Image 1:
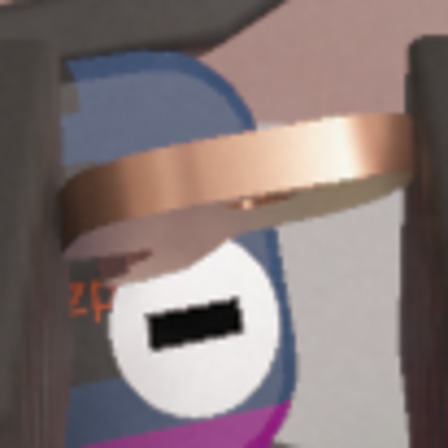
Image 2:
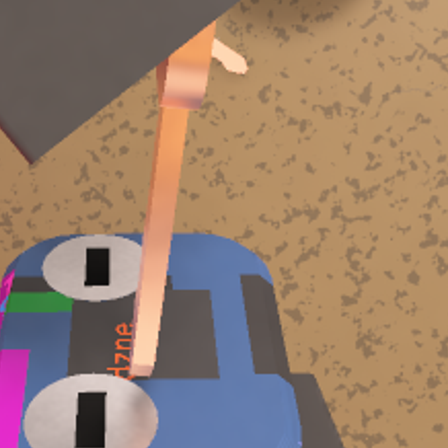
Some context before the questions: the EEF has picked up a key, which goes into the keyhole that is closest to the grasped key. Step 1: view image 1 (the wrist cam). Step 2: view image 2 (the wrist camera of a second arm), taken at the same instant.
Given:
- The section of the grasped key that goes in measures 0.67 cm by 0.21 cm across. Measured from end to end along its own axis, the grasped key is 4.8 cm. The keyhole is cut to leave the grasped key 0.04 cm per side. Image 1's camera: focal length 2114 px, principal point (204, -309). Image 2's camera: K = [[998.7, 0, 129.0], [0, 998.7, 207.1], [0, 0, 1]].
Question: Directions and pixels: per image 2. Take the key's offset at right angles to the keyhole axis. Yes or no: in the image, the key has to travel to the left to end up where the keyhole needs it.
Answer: Yes
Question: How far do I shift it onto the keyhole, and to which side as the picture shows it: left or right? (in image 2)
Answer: 4.8 mm to the left
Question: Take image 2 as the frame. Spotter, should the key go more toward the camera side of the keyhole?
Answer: Yes
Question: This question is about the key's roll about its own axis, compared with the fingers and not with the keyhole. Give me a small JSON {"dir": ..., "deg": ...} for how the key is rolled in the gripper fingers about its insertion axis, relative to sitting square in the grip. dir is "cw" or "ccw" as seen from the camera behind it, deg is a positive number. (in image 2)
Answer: {"dir": "ccw", "deg": 10.6}
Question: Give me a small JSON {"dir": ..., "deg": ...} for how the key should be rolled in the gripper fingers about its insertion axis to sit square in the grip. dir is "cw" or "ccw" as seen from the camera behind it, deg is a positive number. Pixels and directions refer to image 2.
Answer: {"dir": "cw", "deg": 10.6}
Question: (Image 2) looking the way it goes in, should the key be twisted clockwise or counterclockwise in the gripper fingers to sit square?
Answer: clockwise
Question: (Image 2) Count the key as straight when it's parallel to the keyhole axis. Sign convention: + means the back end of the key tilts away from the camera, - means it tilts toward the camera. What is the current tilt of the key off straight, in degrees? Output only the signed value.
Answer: +6.5
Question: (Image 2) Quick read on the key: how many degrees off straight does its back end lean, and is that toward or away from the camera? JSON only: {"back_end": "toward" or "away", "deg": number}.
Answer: {"back_end": "away", "deg": 6.5}
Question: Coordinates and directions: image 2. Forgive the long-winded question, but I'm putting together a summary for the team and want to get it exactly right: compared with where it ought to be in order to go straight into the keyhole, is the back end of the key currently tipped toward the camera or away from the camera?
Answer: Away
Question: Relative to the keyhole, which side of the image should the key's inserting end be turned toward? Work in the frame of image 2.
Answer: Right
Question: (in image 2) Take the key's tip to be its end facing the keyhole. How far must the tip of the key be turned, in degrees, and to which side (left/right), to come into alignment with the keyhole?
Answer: 6.6 degrees, right
